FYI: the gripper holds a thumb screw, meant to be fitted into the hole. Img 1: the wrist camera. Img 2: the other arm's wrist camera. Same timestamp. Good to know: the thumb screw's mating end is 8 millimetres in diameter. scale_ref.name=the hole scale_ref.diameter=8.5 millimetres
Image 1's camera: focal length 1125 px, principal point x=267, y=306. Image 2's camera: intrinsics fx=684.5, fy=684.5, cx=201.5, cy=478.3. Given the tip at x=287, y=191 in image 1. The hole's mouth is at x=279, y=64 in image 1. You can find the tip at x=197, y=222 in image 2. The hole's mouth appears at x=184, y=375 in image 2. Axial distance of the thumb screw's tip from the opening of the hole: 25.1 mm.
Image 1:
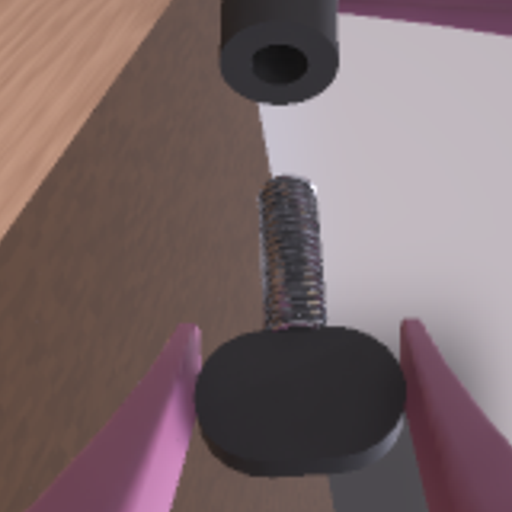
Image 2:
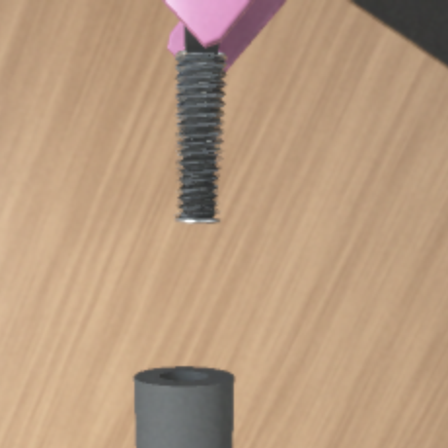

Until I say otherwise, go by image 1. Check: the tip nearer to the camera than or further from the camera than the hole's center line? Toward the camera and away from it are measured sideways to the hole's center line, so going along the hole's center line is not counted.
Nearer

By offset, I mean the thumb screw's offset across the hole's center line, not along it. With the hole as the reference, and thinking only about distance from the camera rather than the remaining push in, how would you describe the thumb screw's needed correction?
Further from the camera

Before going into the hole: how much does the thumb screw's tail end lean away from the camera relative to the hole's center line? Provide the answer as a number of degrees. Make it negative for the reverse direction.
-1

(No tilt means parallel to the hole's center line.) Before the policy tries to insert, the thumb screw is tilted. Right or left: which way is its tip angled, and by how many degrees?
Left, 3 degrees

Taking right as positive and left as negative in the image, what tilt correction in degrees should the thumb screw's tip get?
3°
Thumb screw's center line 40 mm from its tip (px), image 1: x=304, y=466
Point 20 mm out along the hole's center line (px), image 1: x=279, y=172
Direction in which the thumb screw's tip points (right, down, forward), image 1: [-0.04, -0.84, 0.54]
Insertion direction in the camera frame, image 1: [0.00, -0.85, 0.52]
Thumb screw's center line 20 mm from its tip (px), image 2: x=200, y=80
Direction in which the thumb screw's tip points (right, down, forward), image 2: [-0.03, 0.92, 0.38]
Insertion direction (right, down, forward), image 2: [0.00, 0.94, 0.34]
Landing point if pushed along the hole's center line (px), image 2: x=197, y=377
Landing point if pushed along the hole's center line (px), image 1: x=286, y=53
